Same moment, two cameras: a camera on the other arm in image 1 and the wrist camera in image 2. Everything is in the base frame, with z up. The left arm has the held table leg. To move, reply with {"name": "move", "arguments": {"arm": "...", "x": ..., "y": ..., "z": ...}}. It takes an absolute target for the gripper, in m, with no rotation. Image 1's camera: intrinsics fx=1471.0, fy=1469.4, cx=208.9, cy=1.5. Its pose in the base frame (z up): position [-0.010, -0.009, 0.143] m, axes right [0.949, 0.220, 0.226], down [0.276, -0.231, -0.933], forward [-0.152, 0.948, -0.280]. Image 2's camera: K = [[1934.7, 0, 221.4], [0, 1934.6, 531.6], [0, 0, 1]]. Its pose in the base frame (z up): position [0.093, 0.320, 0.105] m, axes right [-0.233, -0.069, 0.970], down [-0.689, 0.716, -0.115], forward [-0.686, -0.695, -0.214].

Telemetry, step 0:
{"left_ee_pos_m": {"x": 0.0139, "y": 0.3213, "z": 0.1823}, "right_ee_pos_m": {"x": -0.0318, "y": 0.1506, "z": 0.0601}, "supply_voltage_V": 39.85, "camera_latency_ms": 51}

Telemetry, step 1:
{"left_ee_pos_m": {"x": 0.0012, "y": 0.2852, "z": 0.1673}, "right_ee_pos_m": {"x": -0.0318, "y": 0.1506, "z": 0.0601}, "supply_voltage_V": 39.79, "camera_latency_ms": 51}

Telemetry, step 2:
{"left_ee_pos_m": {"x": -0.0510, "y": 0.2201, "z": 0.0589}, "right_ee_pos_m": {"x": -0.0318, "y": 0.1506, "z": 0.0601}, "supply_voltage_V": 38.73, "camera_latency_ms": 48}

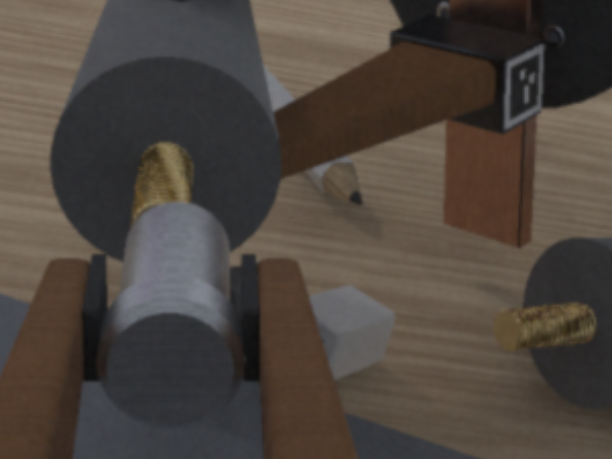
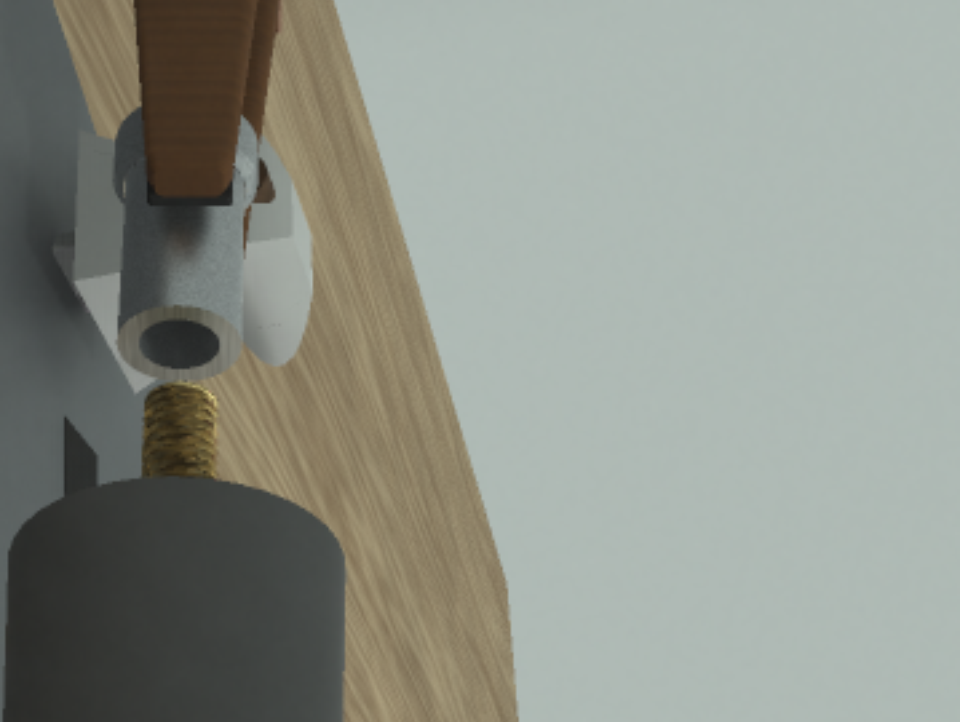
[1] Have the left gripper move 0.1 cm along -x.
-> {"name": "move", "arguments": {"arm": "left", "x": -0.0520, "y": 0.2201, "z": 0.0589}}
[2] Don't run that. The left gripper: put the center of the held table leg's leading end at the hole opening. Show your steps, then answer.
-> Now at {"x": -0.0510, "y": 0.2201, "z": 0.0589}
Move by {"x": 0.0036, "y": -0.0050, "z": 0.0003}
x: -0.0510 + 0.0036 = -0.0474
y: 0.2201 - 0.0050 = 0.2151
z: 0.0589 + 0.0003 = 0.0592
=> {"name": "move", "arguments": {"arm": "left", "x": -0.0474, "y": 0.2151, "z": 0.0592}}
